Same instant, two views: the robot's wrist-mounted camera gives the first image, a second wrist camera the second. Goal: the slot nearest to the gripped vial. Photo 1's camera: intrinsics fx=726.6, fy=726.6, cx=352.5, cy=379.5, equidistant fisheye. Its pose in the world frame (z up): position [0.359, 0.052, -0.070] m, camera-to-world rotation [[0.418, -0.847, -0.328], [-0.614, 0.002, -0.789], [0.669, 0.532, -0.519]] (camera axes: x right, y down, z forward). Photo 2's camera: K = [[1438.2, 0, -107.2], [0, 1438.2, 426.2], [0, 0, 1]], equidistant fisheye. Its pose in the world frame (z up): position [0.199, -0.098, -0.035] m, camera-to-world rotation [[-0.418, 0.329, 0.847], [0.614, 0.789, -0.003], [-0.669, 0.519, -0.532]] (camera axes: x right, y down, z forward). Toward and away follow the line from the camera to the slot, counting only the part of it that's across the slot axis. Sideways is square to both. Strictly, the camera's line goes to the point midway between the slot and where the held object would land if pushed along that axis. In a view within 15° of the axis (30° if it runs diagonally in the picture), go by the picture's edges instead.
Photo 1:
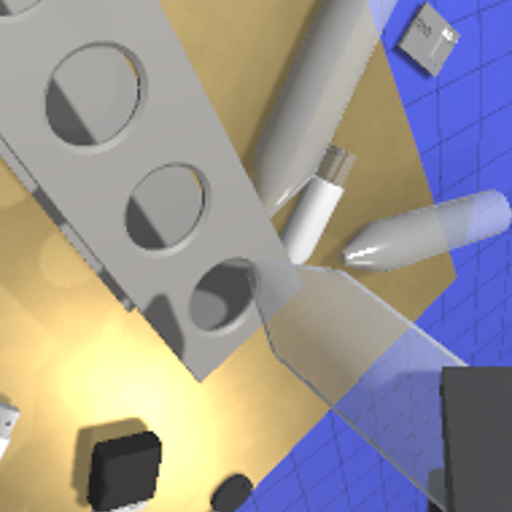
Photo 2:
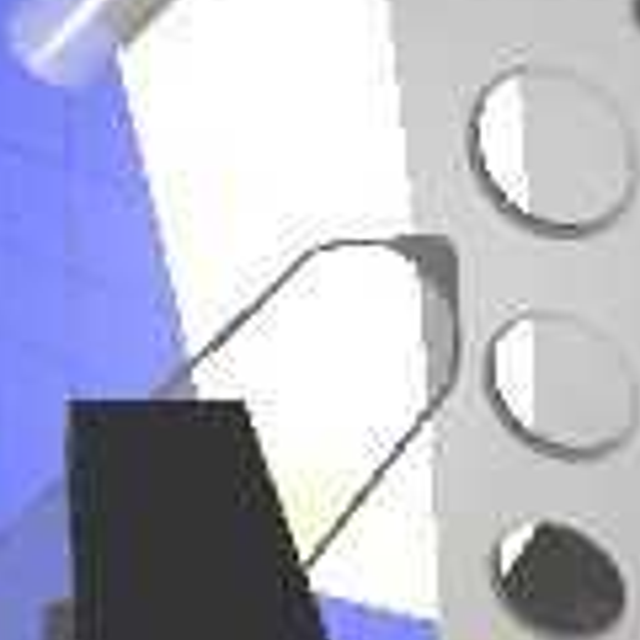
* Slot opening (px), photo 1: [168, 211]
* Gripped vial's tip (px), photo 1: [257, 270]
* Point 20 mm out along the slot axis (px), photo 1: [206, 240]
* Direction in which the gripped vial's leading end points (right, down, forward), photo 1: [-0.65, -0.56, 0.51]
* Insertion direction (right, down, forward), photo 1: [-0.67, -0.53, 0.52]
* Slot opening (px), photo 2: [550, 155]
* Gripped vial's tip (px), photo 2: [436, 254]
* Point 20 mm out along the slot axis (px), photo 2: [504, 208]
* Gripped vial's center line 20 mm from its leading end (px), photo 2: [375, 324]
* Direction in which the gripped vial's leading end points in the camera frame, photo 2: [0.65, -0.51, 0.57]
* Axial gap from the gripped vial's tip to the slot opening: 39 mm
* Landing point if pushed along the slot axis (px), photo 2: [537, 143]
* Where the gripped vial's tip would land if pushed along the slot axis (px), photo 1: [176, 210]
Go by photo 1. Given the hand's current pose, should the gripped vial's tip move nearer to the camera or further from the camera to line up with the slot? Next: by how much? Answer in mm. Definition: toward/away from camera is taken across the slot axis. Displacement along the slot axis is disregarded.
2 mm nearer
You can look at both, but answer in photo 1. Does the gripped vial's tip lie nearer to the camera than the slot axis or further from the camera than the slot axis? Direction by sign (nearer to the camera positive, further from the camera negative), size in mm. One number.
-2
